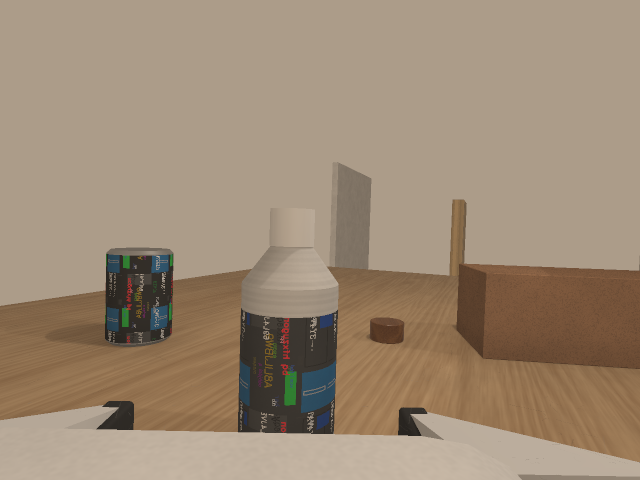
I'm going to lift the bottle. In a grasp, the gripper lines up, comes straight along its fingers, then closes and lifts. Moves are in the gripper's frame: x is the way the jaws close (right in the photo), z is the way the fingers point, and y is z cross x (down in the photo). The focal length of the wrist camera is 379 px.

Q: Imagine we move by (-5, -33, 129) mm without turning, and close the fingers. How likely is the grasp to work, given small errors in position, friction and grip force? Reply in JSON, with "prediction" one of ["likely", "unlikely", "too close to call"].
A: {"prediction": "unlikely"}
